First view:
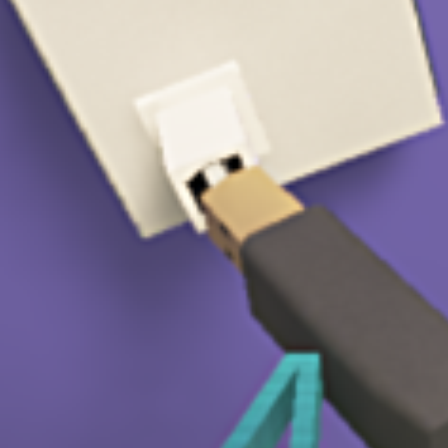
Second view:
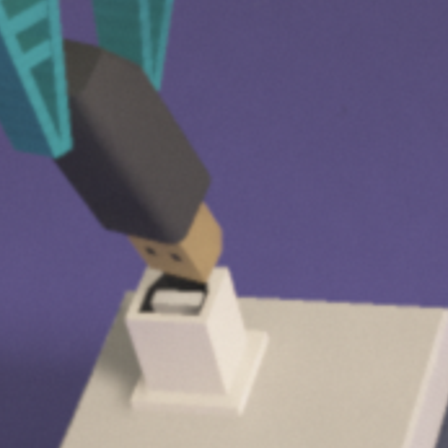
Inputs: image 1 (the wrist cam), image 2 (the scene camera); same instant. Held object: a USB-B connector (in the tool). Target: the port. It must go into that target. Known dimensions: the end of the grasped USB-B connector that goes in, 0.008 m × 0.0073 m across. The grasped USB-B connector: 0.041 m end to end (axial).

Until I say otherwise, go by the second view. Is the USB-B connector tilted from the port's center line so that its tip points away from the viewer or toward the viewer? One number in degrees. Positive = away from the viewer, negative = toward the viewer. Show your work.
If it were straight, the USB-B connector would be seen about 50° from end-on
It's seen about 35° from end-on
Its back end leans 50 - 35 = 15° toward the viewer, so its tip points away from the viewer
Answer: 15

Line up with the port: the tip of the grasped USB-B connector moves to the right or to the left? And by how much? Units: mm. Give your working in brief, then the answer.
Tip at [190, 251], port at [176, 293]
Gap along the axis ≈ 8.7 mm
Pushed straight in, it lands at [205, 302]
Its miss has a component of 25.4 px to the right
Scale that way ≈ 7.96 px/mm
Offset = 25.4 / 7.96 = 3.2 mm
Answer: 3.2 mm left

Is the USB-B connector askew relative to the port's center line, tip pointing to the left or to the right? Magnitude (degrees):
11° right

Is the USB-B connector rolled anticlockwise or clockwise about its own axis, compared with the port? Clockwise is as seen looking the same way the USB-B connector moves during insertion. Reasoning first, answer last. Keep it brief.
Across its tip, its midline runs from [179, 276] to [202, 225]
Matched to the port, that would run from [185, 277] to [196, 225]
So it's rolled about 12° clockwise
Answer: Clockwise

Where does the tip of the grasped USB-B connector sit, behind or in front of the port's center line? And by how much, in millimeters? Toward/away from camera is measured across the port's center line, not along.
3.2 mm in front

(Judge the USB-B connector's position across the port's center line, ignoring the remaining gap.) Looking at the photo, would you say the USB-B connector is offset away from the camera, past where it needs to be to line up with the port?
No

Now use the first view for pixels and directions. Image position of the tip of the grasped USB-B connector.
[231, 203]

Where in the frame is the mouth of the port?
[221, 187]

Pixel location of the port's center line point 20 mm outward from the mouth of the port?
[251, 300]

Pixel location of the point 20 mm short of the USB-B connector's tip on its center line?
[327, 302]

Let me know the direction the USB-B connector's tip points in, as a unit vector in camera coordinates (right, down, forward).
[-0.59, -0.55, 0.59]

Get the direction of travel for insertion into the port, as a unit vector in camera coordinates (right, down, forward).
[-0.30, -0.67, 0.68]

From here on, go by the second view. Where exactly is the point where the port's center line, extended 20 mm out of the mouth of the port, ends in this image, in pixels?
[139, 172]

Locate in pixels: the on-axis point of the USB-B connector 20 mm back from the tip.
[132, 167]

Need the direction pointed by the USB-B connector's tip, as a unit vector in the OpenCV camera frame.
[0.21, 0.37, 0.91]

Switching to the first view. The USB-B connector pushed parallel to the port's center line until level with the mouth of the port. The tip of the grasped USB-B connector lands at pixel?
[219, 158]

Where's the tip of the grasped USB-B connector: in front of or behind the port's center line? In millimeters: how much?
4.4 mm in front

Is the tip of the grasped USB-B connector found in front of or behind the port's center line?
In front
